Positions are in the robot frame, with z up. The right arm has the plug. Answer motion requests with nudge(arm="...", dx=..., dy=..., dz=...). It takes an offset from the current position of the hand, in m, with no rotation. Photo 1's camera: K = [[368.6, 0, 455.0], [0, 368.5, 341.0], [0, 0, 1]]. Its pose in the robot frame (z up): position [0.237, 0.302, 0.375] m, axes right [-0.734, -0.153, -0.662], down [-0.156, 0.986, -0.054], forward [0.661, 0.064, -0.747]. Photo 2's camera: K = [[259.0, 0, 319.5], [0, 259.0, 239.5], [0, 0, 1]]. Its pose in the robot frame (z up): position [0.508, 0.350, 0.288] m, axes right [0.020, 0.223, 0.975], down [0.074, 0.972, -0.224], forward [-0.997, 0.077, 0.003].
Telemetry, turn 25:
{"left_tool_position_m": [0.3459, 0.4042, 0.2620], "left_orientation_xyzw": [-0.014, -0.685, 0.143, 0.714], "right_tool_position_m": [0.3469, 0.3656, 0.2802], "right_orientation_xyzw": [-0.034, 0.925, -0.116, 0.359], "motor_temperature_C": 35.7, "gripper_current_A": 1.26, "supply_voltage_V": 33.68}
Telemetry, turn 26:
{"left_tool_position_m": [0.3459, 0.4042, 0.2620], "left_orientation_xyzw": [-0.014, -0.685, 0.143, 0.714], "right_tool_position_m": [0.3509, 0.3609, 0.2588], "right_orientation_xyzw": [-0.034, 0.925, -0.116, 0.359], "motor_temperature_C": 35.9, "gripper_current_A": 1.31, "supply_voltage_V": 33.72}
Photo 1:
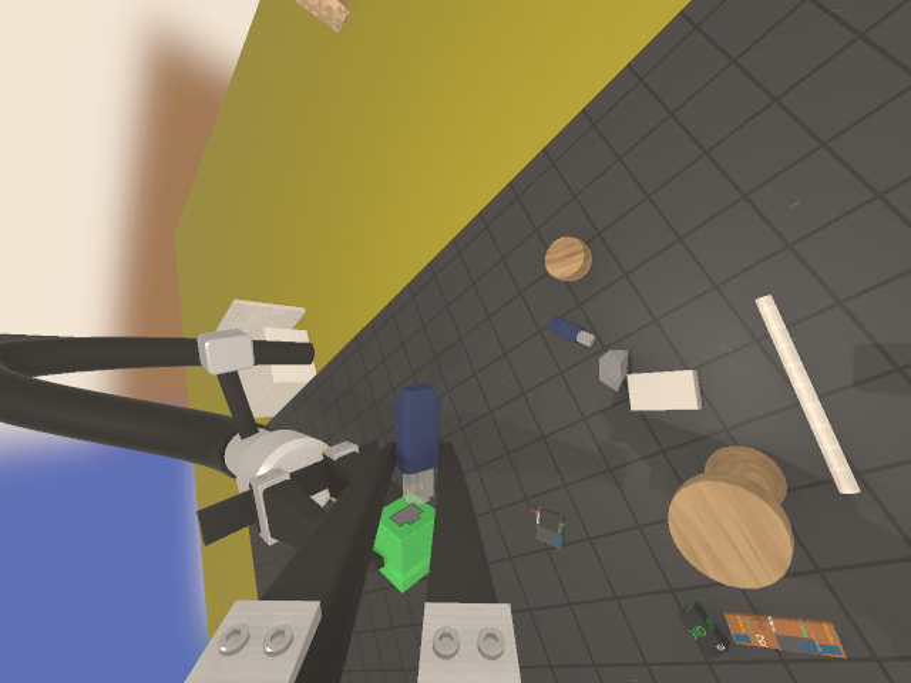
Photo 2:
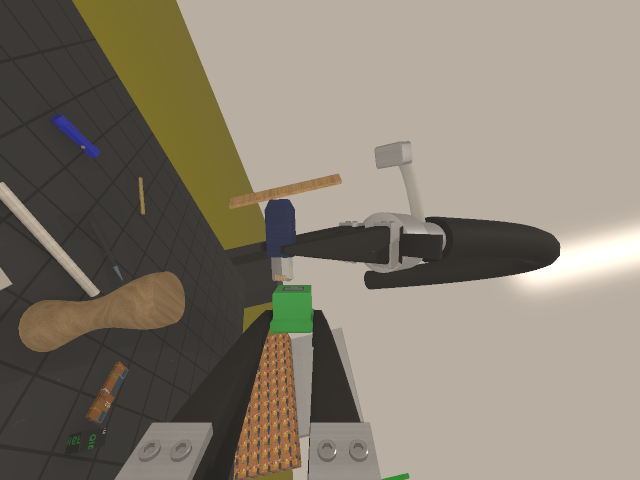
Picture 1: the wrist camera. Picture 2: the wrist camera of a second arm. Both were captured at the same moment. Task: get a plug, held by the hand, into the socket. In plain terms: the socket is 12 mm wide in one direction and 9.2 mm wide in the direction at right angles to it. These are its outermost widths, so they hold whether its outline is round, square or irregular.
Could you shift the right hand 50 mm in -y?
nudge(arm="right", dx=0.0000, dy=-0.0500, dz=0.0000)
